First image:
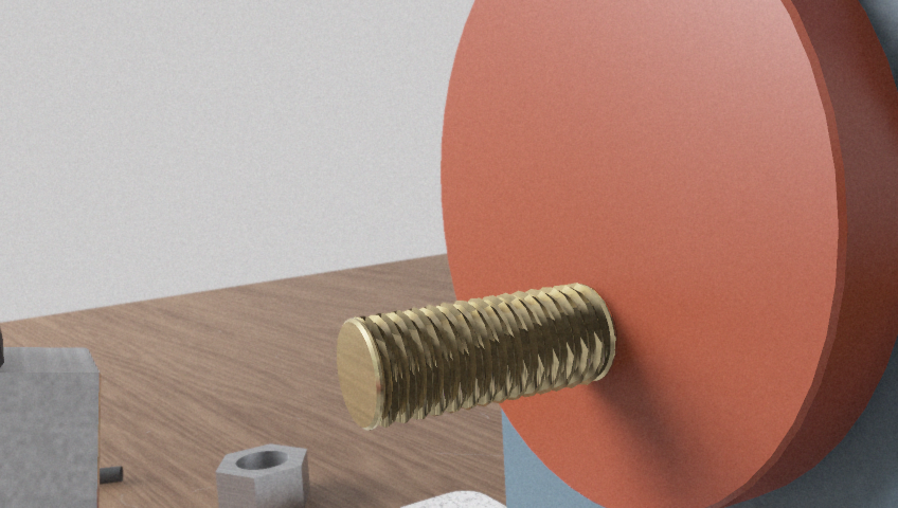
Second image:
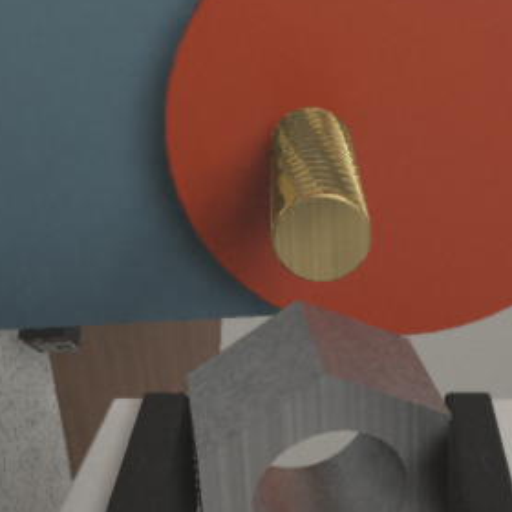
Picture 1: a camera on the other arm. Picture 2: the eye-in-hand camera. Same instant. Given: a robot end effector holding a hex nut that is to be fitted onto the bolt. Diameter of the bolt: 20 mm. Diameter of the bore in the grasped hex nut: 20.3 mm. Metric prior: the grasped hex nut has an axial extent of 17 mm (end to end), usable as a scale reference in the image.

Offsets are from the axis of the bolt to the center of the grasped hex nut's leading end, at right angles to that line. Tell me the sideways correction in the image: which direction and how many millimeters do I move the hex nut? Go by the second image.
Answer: Right, 5.8 mm
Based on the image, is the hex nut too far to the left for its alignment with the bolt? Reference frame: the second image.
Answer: Yes
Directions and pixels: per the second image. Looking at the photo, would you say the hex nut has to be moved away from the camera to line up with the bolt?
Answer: No
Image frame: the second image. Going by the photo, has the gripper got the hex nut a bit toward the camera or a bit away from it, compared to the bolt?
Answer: A bit away from the camera, 3.0 mm.
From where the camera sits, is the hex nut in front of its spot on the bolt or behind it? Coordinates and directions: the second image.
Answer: behind
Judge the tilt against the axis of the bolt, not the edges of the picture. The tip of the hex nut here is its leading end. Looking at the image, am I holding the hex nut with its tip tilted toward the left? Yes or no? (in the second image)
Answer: Yes
